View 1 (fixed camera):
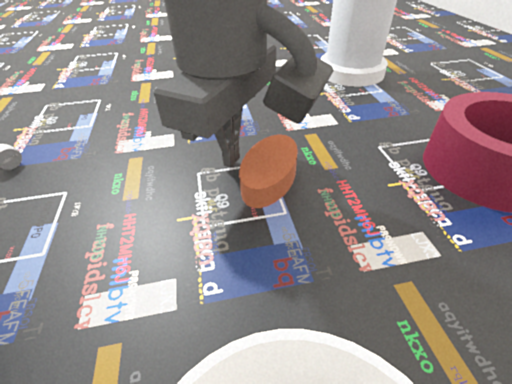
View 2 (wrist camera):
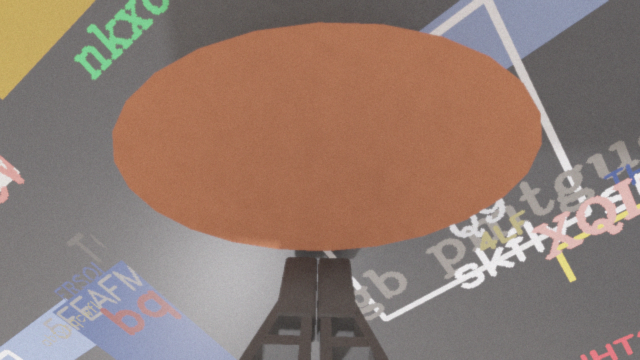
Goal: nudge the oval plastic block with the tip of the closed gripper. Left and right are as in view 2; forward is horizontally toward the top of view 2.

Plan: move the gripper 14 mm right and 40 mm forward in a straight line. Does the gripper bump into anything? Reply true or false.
true
